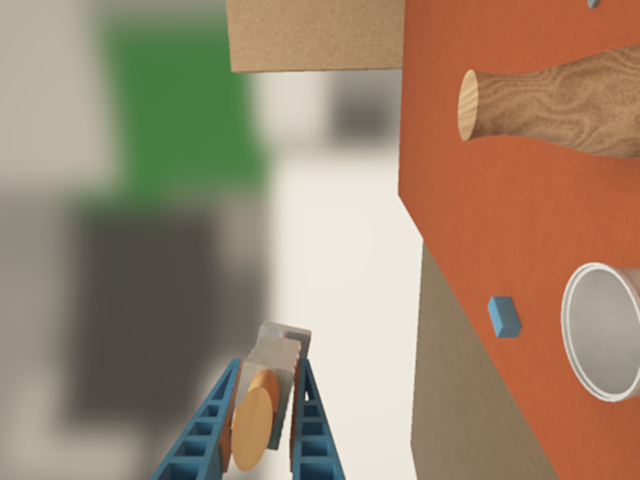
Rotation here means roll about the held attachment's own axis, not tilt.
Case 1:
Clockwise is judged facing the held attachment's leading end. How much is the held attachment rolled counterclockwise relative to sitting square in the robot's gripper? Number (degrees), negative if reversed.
11.5
